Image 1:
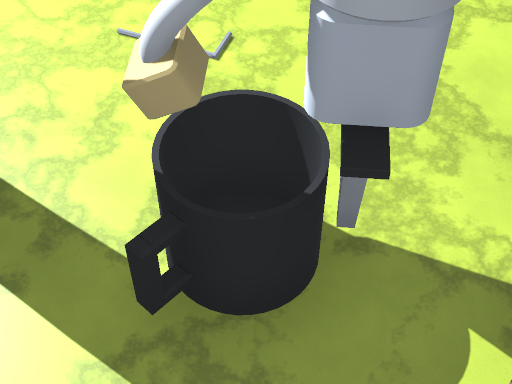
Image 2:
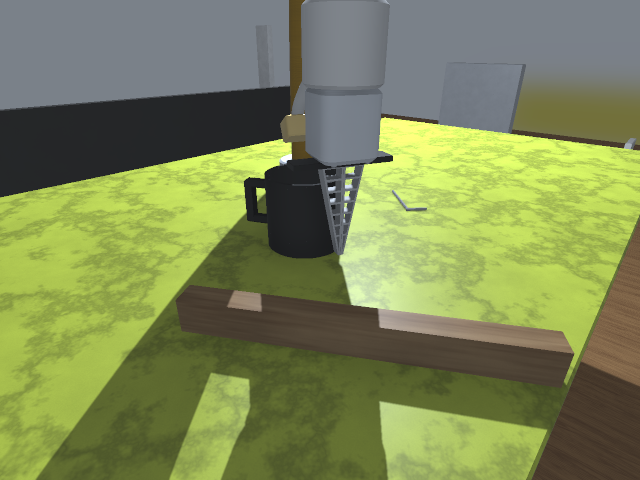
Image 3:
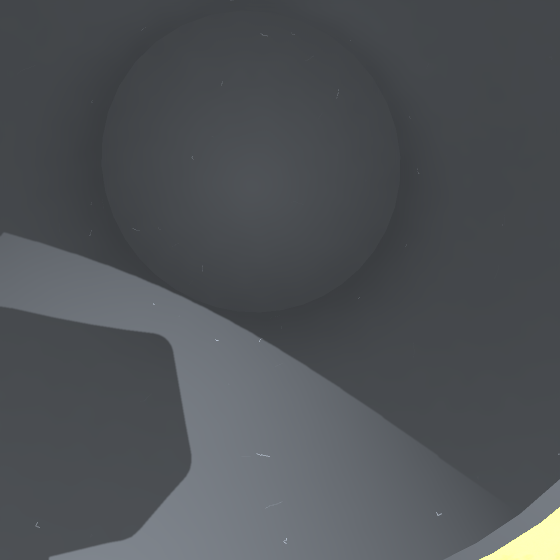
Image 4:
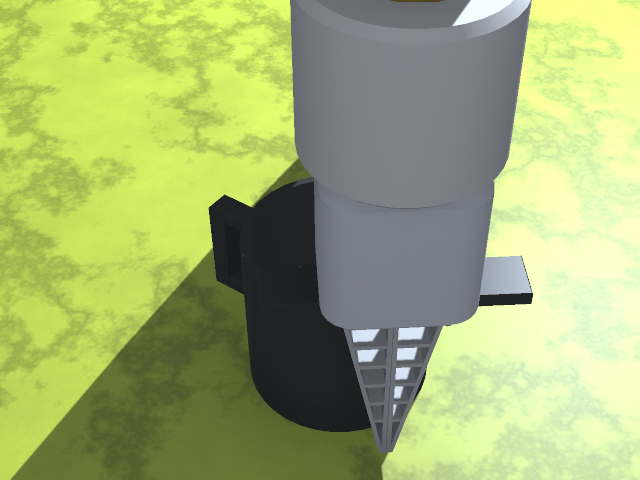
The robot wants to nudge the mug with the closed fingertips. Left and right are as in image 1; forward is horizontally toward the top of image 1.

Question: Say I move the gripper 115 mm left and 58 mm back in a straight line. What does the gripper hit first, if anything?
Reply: The mug
